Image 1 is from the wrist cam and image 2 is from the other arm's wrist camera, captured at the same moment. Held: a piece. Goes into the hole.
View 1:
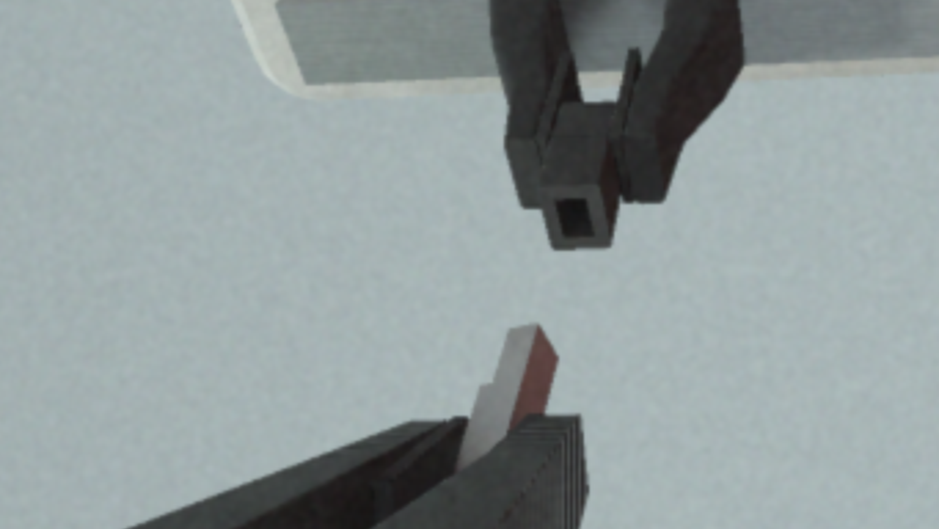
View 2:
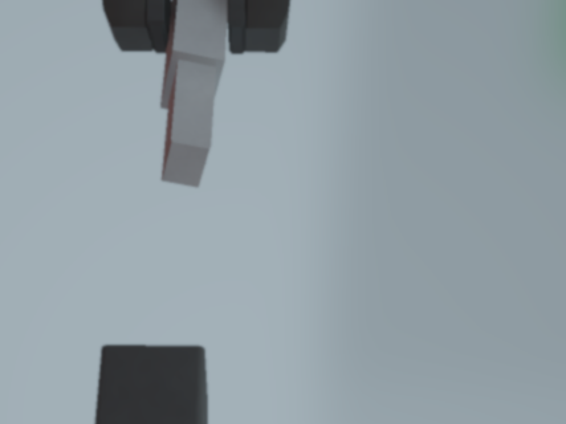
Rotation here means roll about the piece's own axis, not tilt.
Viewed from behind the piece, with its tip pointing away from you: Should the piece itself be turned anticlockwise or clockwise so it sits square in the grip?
clockwise
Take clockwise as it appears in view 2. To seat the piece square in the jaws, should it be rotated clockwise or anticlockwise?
anticlockwise
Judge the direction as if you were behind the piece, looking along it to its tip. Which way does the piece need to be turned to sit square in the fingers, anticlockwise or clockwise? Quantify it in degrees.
clockwise, 13°
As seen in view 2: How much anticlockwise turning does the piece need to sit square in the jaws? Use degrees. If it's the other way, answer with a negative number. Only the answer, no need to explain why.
13
